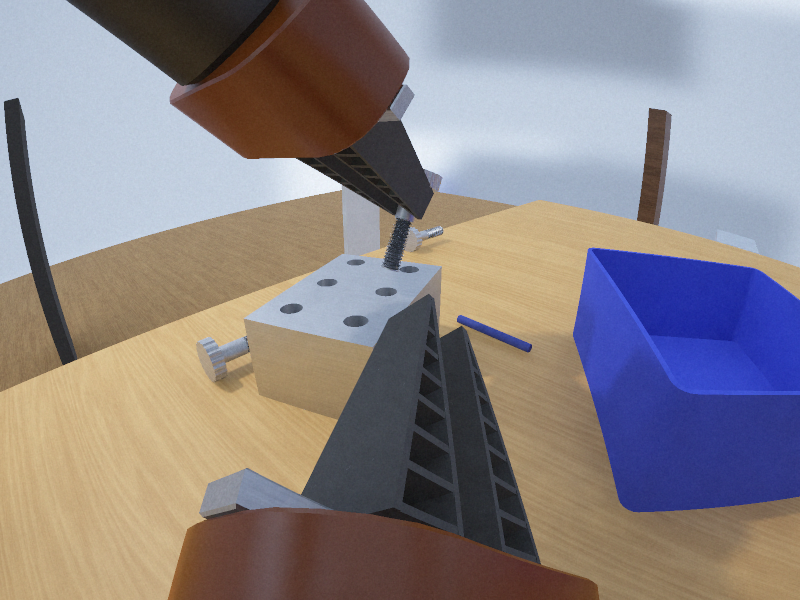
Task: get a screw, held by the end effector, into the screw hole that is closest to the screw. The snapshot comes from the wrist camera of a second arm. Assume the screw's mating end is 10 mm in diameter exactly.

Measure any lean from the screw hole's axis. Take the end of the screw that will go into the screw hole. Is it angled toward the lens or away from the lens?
Toward the lens

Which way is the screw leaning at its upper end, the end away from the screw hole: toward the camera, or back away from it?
Back away from it

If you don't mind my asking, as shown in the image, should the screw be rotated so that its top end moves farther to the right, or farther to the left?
Its top end should move 17° farther to the left.

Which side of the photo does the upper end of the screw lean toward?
The right.

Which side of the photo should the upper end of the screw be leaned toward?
The left.

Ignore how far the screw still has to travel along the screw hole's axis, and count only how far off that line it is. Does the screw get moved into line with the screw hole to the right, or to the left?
left
